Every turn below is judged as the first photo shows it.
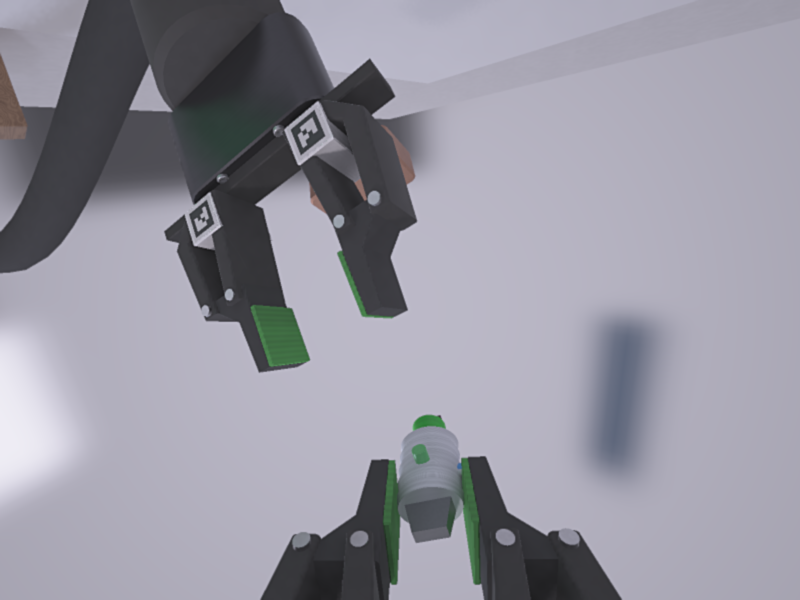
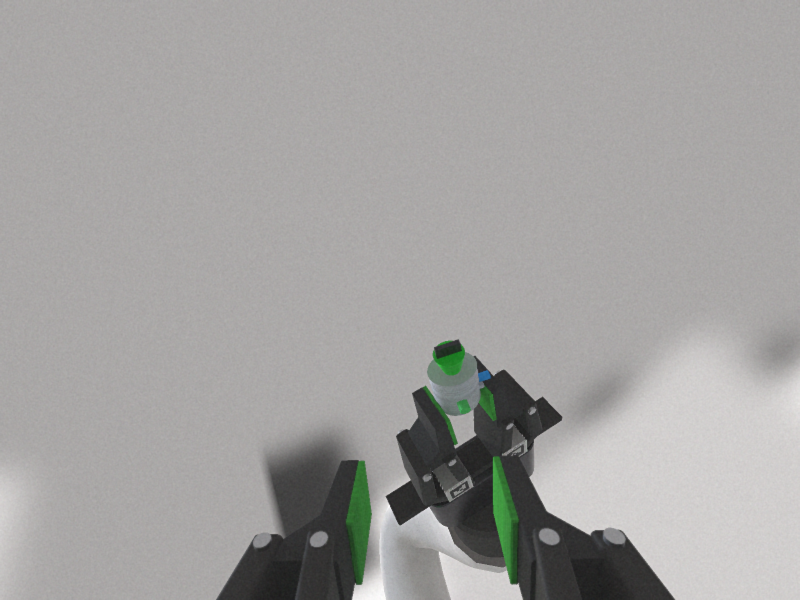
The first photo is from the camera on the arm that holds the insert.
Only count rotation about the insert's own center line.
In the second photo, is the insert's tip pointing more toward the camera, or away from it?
Toward
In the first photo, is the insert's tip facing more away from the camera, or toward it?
Away
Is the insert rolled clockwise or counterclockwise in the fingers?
Counterclockwise
